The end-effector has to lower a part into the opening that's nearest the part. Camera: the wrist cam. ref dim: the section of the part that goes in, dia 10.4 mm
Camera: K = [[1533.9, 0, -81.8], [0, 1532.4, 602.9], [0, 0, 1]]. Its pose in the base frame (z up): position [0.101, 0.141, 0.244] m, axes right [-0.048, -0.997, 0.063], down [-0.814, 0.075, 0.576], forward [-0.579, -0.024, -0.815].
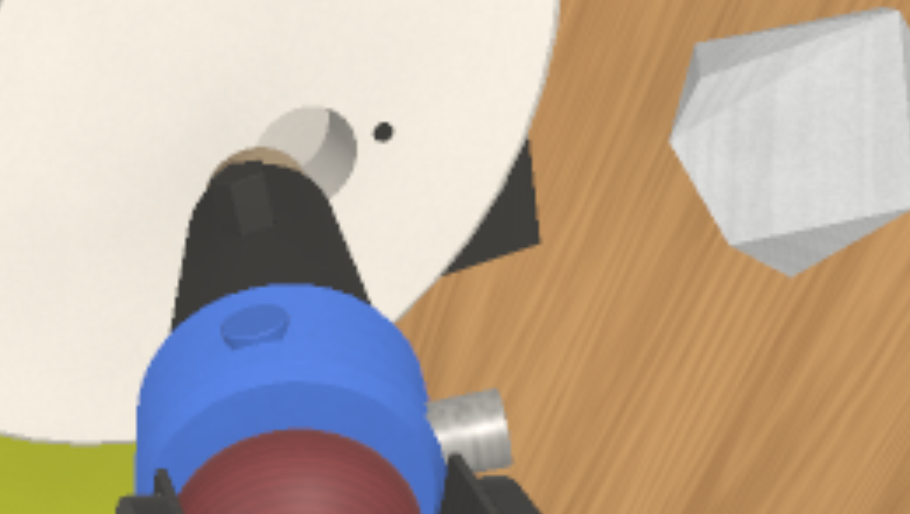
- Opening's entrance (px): [304, 159]
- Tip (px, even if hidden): [255, 190]
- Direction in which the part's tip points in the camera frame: [0.13, -0.61, 0.78]
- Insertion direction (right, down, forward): [-0.06, -0.58, 0.82]
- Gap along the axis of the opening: 4 mm
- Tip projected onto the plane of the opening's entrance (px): [245, 175]

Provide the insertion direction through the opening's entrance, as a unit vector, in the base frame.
[0.00, 0.00, -1.00]

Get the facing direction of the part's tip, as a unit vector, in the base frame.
[0.04, -0.20, -0.98]

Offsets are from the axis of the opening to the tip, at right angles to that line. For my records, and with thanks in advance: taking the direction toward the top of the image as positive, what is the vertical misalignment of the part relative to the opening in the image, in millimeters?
-2 mm

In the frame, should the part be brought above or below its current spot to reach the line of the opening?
Above

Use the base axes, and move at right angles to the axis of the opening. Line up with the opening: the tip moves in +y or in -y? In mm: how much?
-y, 6 mm

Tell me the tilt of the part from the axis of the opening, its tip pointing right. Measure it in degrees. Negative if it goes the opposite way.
11

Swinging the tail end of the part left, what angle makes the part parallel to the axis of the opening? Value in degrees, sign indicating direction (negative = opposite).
-11

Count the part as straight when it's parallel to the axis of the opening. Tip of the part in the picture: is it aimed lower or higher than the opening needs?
higher

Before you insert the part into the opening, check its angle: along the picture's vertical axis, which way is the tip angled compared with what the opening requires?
Up
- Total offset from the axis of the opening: 6 mm
